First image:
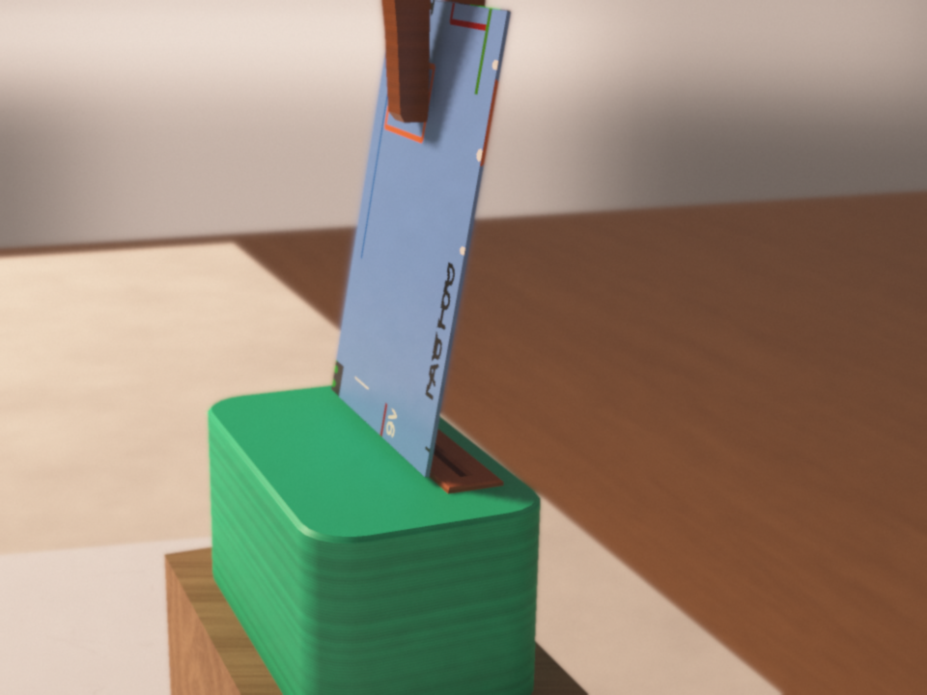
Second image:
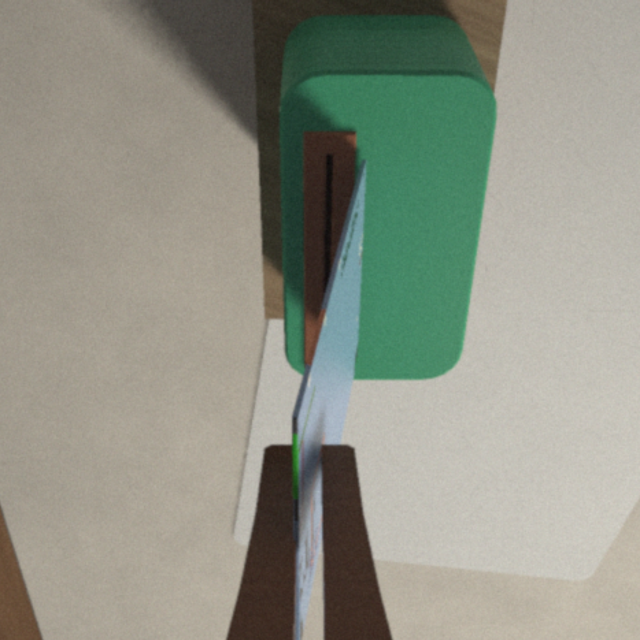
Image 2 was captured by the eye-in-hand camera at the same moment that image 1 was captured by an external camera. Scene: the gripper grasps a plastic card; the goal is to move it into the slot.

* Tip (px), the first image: [375, 430]
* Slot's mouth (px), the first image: [411, 428]
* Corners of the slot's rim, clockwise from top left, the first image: [363, 391], [370, 390], [467, 472], [460, 474]
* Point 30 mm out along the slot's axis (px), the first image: [412, 286]
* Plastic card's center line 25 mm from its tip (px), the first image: [395, 311]
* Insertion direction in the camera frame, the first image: [-0.02, 0.96, 0.28]
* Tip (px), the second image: [359, 266]
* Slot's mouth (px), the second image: [327, 263]
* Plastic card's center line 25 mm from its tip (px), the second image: [346, 326]
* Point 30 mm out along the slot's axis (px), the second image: [330, 338]
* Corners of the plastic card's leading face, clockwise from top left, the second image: [362, 164], [366, 165], [357, 352], [354, 352]
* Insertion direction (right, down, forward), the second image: [0.00, -0.63, 0.78]
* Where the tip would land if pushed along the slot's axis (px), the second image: [359, 265]
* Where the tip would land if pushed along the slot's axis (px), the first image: [375, 432]
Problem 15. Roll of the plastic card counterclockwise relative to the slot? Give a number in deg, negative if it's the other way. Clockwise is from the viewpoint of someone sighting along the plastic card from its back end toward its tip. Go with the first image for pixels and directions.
0
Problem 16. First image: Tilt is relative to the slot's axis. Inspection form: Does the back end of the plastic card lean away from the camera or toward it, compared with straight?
The back end leans 3° away from the camera.
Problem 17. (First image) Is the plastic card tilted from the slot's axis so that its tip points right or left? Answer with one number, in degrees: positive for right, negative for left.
-9
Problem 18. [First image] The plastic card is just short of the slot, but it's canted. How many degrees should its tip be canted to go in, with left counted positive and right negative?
-9°
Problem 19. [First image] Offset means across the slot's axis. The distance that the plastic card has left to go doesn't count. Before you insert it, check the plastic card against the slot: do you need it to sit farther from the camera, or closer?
Farther
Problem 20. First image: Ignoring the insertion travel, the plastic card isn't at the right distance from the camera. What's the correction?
Move it farther from the camera.
